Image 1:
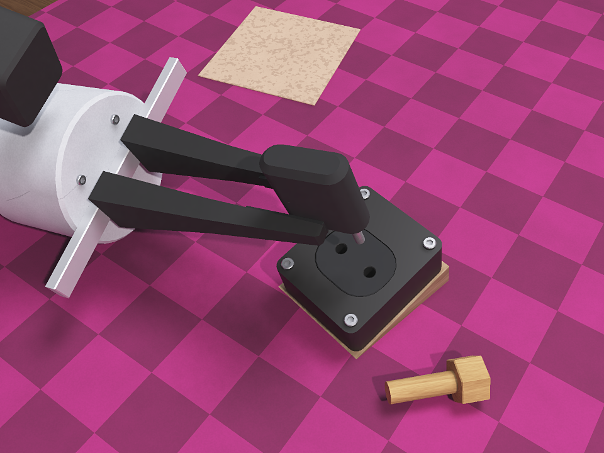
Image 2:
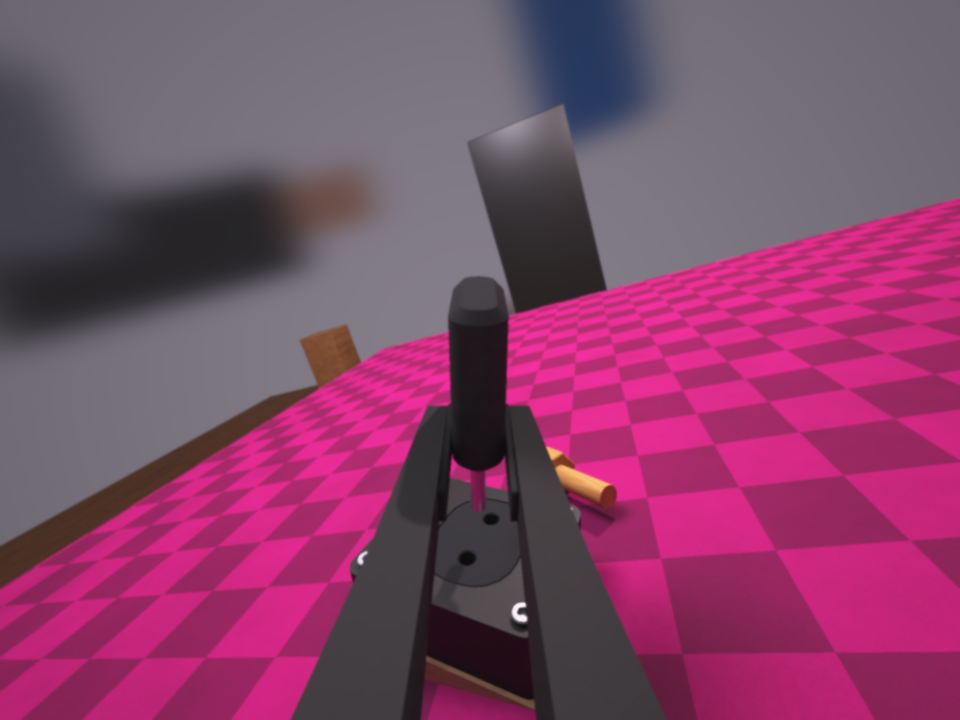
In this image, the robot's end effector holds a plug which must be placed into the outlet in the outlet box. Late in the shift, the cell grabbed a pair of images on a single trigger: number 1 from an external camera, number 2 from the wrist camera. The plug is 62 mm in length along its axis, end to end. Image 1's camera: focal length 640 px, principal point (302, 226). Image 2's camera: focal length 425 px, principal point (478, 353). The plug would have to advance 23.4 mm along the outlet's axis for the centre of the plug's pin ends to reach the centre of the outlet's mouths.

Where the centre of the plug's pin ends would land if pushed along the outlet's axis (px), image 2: (484, 545)
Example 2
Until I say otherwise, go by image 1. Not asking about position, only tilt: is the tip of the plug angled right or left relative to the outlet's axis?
Right
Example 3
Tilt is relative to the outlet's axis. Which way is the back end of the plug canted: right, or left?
It's canted left.
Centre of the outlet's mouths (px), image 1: (354, 260)
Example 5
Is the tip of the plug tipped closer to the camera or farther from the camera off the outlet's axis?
Farther
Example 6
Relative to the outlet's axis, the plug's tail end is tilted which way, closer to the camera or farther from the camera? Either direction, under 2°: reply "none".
none
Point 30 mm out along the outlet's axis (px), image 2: (471, 460)
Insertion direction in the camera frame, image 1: [0.17, 0.51, 0.84]
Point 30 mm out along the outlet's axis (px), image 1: (348, 227)
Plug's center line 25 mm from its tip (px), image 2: (478, 417)
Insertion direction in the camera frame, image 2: [0.09, 0.94, 0.32]
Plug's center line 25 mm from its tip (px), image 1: (326, 209)
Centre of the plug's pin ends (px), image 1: (340, 236)
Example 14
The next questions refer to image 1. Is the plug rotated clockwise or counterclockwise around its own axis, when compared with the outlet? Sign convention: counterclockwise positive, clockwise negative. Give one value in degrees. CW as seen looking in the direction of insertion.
25
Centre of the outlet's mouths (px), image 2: (479, 537)
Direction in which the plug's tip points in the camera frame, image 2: [0.00, 0.91, 0.41]
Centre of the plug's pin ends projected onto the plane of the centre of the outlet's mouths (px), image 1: (346, 260)
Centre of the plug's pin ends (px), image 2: (478, 485)
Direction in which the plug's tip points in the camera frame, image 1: [0.28, 0.46, 0.84]
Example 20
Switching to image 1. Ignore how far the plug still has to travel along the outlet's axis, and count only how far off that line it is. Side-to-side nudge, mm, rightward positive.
4.1 mm
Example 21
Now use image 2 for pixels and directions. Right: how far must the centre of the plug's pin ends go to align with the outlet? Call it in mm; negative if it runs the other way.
-1.2
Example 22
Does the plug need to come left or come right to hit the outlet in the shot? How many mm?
Left, 1.2 mm
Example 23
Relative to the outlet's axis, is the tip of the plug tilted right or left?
Left
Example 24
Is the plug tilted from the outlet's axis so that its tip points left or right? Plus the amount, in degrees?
5° left
